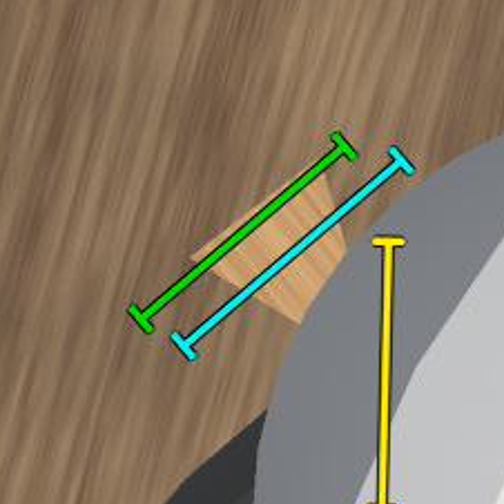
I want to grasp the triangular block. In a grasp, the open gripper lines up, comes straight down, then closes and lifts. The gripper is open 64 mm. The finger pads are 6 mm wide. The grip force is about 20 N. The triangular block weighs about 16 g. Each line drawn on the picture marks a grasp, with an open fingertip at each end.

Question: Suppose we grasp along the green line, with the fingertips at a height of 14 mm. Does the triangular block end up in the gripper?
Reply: Yes
